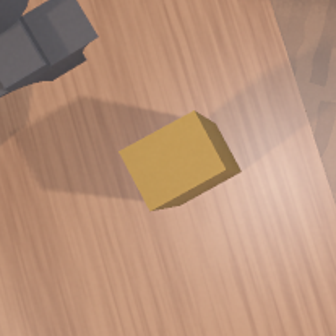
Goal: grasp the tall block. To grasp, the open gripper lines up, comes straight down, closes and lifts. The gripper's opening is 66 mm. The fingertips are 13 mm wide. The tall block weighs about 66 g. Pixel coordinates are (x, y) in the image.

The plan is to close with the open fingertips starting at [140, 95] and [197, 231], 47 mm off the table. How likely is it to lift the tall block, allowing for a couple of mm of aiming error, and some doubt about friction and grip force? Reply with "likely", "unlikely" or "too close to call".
likely
